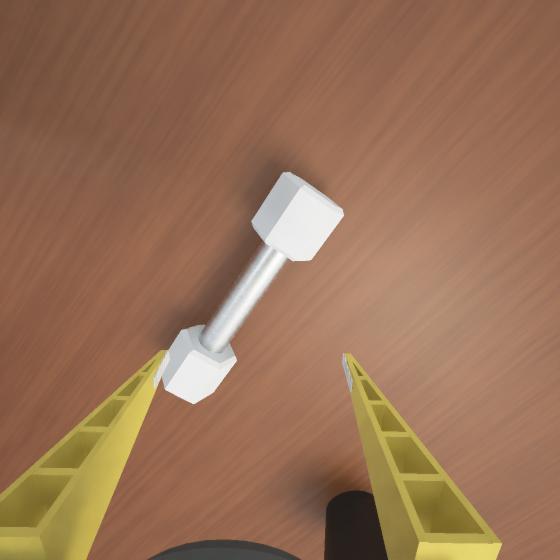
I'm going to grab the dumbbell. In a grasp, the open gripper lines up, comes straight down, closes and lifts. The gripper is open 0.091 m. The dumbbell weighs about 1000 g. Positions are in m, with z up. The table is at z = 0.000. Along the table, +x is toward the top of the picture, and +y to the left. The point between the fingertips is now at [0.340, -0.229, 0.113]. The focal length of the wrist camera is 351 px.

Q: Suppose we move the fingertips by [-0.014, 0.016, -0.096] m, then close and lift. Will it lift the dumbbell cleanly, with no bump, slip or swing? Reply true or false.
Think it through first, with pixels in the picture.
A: Open fingertips: [186, 301] and [301, 303]
Their height above the table: 0.017 m
Way in: clear.
The fingers overlap it by 0.017 m from their tips.
Width at the pads: 0.031 m
Once gripped, the pads press on it about 30° from head-on.
Weight: about 1000 g
Center of mass: [243, 296], 0.009 m horizontally from the middle of where it's gripped
That's more twist than the pads can resist.
Answer: false

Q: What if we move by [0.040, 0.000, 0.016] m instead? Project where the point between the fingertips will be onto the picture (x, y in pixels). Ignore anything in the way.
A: [251, 300]

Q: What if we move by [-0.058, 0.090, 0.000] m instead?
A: [104, 439]
